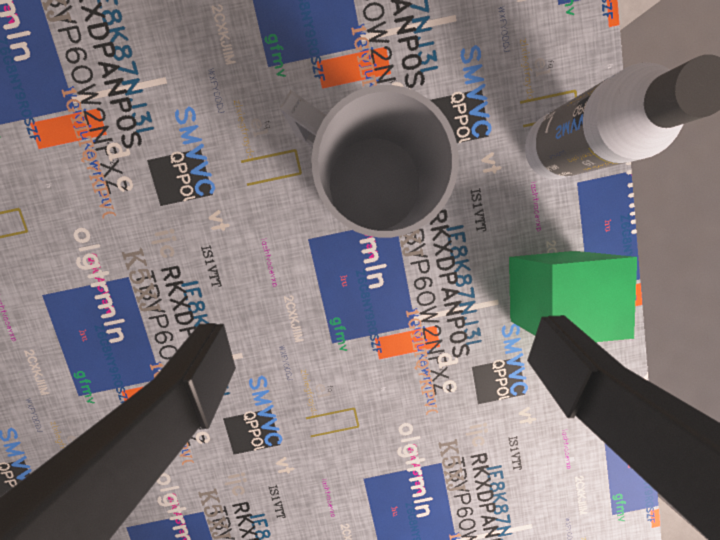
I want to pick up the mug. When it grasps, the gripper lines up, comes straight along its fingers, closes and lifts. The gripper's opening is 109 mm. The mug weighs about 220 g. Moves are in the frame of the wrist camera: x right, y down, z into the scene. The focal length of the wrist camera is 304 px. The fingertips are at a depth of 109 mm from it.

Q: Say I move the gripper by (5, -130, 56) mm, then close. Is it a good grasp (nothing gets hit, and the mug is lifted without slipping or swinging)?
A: No

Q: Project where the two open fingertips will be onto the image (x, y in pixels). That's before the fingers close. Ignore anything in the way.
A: (283, 79) and (483, 77)
